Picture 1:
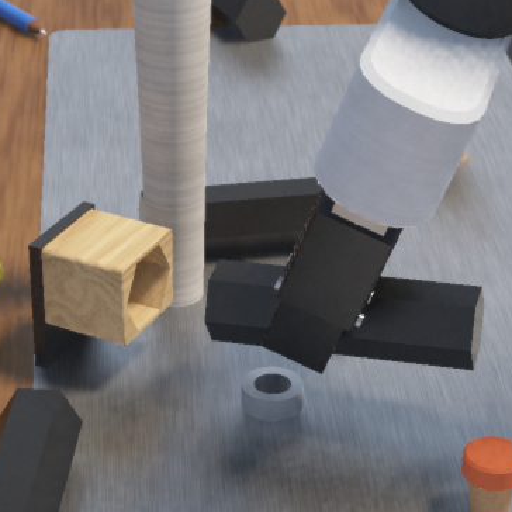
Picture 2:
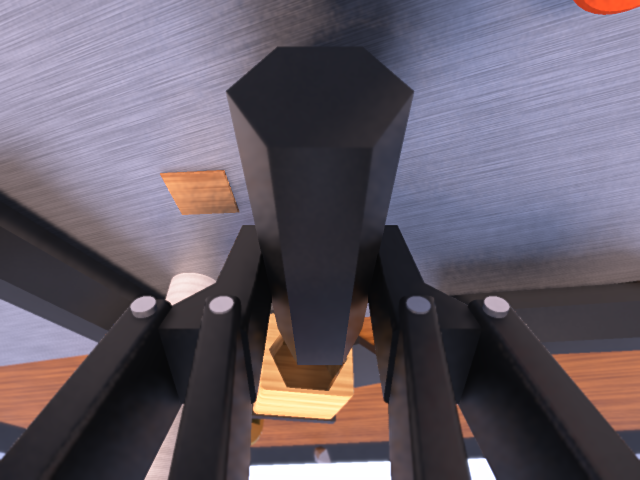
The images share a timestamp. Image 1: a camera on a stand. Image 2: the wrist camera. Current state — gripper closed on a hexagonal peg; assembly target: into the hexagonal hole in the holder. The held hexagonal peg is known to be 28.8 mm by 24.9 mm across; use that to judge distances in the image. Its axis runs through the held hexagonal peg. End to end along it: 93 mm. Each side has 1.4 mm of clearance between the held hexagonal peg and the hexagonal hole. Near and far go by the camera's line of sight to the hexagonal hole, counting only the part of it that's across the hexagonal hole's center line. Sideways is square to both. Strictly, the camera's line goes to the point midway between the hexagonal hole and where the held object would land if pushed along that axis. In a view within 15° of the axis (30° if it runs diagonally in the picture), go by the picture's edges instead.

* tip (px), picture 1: (215, 299)
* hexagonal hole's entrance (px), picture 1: (148, 287)
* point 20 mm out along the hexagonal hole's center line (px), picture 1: (198, 300)
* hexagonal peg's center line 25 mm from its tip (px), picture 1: (284, 307)
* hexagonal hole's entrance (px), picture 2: (309, 353)
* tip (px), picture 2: (320, 328)
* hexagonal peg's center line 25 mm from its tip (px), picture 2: (320, 295)
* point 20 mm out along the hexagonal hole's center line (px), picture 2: (319, 332)
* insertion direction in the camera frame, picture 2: [-0.21, 0.59, 0.78]
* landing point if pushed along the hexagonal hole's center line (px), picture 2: (306, 356)
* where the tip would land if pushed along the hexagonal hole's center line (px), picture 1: (150, 282)
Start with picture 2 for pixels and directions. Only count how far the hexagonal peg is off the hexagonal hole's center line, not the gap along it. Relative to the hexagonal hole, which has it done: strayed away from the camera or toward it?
toward
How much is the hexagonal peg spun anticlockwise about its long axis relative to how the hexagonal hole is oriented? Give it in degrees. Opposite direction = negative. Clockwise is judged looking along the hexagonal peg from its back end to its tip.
1
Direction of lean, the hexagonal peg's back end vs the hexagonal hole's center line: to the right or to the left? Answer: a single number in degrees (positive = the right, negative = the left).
-10
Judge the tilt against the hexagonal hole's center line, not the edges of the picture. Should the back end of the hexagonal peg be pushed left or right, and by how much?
Right, 10°
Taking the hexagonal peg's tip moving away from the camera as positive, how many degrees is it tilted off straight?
7°
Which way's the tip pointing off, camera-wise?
Away from the camera.
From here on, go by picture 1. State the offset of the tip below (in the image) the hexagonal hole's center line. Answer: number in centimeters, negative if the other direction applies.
-0.19
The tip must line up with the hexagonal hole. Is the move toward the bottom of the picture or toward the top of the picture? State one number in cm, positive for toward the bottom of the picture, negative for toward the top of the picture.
0.19
